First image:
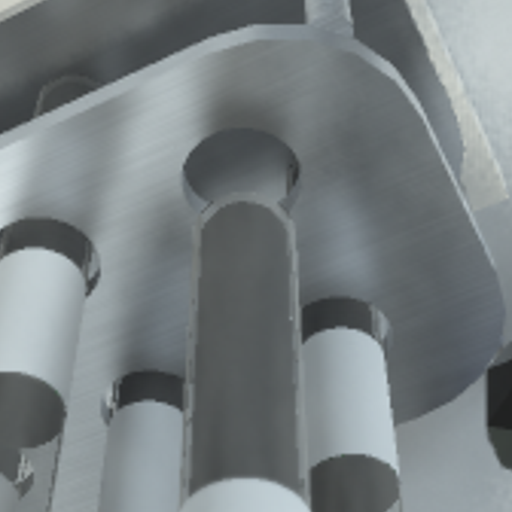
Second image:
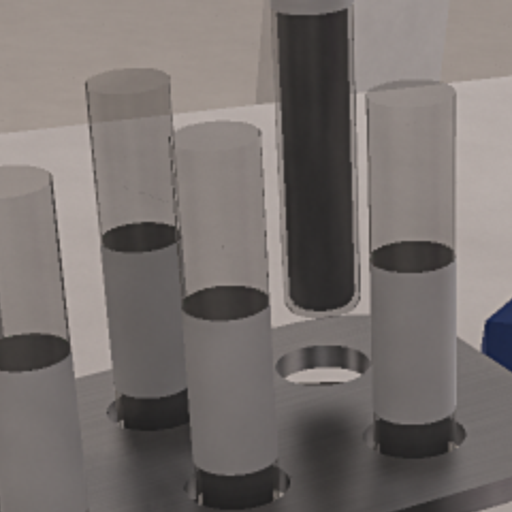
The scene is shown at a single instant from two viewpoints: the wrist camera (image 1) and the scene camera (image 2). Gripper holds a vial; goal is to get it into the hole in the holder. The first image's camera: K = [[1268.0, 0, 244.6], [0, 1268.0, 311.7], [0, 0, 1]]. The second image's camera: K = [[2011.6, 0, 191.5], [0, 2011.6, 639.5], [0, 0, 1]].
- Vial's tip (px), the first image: [244, 230]
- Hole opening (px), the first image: [241, 180]
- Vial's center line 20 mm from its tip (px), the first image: [244, 348]
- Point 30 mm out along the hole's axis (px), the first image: [241, 350]
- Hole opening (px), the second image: [322, 364]
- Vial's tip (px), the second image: [322, 304]
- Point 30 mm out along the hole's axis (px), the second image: [315, 166]
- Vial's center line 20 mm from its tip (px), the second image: [317, 169]
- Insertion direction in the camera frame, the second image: [0.07, 0.84, 0.53]
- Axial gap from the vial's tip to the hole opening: 9.6 mm
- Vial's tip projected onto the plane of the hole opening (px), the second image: [324, 365]
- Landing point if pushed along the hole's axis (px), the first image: [244, 182]
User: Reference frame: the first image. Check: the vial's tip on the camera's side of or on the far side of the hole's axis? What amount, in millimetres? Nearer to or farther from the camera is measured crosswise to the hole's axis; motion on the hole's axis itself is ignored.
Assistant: 0.2 mm to the far side
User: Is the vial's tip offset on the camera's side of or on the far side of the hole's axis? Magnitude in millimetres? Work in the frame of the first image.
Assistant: 0.2 mm to the far side
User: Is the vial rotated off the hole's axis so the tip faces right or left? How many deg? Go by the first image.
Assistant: 0°
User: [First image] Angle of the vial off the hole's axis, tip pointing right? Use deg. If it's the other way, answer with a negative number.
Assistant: 0
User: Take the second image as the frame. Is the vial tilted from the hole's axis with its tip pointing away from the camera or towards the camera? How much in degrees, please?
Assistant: 0°
